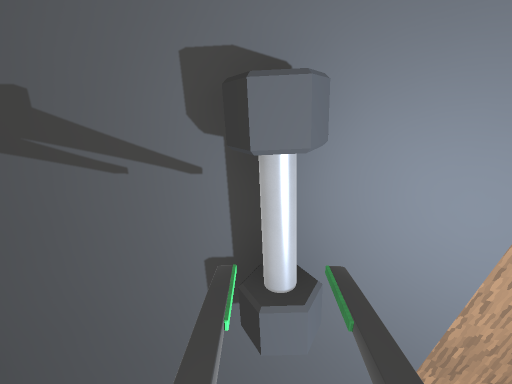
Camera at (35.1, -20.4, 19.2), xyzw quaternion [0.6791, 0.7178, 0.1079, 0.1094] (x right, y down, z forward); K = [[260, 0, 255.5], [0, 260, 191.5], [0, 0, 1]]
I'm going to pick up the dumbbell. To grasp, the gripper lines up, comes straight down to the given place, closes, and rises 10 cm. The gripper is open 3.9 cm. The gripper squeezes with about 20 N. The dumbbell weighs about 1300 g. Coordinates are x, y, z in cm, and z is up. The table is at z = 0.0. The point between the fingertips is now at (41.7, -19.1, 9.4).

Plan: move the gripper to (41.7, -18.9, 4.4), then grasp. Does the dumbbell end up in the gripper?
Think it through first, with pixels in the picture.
Open fingertips: (245, 222) and (308, 223)
Their height above the table: 4.4 cm
Way in: clear.
Between the pads: nothing. They close 0.4 cm short of it.
Answer: No.
